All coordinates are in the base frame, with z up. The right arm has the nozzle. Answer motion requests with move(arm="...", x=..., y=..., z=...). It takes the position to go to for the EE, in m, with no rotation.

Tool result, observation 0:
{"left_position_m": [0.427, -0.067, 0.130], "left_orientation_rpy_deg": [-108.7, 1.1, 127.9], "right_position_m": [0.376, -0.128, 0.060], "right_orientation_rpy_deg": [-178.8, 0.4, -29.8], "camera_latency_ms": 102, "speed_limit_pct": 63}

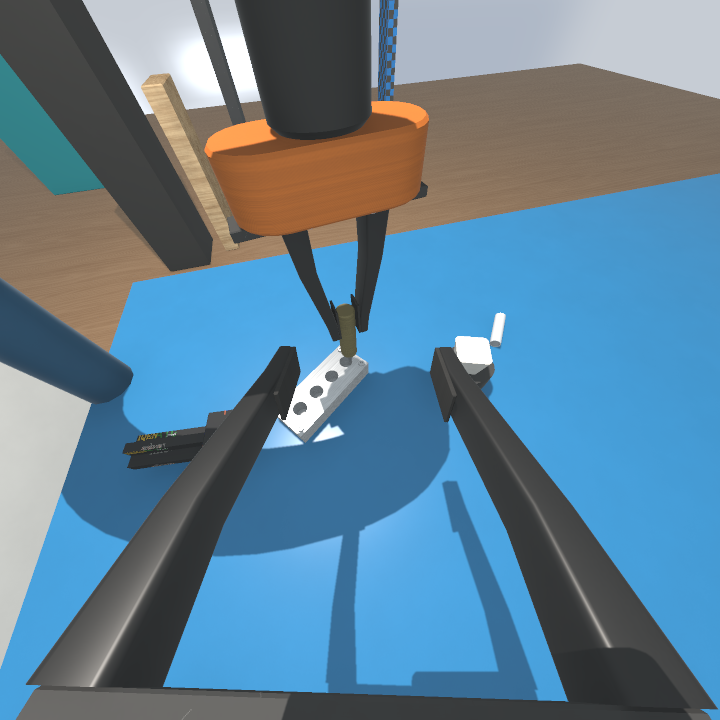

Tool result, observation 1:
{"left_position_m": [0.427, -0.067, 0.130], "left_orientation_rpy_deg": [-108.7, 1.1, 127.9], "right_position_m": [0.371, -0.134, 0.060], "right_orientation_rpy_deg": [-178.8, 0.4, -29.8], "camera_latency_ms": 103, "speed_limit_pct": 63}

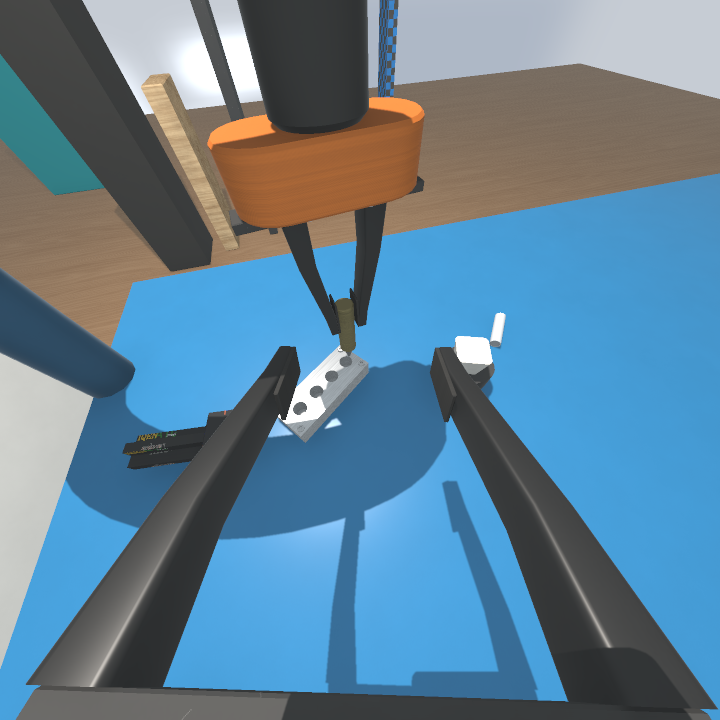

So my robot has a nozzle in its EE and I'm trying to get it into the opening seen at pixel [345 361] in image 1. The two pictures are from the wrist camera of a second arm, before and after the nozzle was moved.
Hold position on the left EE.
move(arm="left", x=0.427, y=-0.067, z=0.130)
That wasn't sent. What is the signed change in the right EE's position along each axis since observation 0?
[-0.005, -0.006, 0.000]
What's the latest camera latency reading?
103 ms
